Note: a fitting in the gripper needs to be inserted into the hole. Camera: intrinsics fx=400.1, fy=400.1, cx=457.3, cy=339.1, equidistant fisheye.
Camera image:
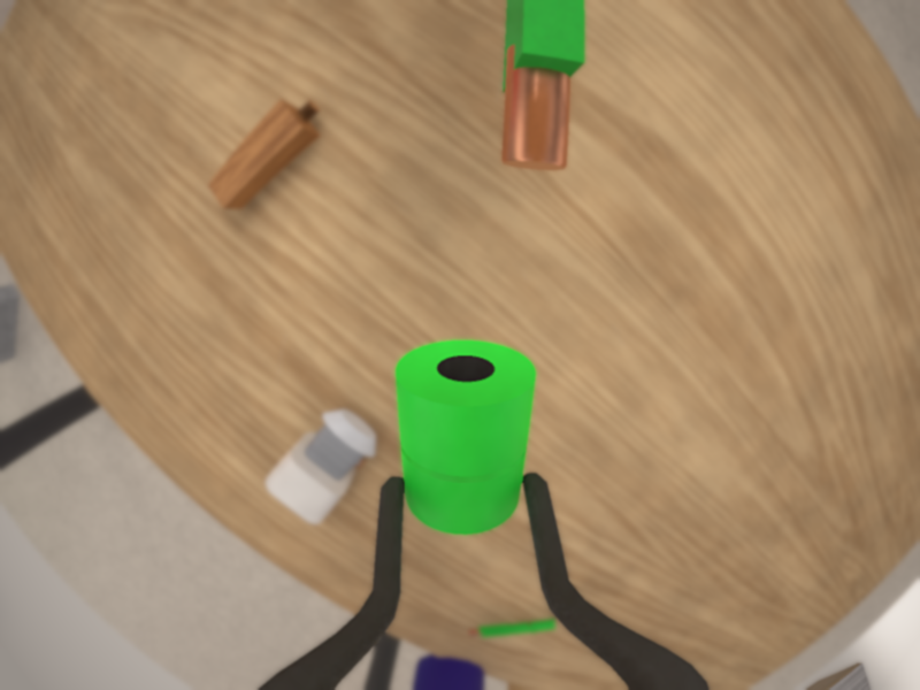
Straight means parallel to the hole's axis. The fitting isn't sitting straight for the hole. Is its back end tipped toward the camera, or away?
Away
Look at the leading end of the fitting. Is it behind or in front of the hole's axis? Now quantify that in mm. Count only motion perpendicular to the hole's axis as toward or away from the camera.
In front, 4.6 mm
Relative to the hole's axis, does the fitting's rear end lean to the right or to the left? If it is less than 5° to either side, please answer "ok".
ok
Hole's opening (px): (465, 367)
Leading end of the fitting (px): (533, 165)
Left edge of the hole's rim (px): (436, 366)
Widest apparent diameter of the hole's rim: 58 px
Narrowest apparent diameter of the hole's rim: 27 px
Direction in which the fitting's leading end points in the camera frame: [-0.06, 0.95, 0.31]
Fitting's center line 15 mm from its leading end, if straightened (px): (536, 31)
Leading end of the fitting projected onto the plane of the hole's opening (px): (518, 388)
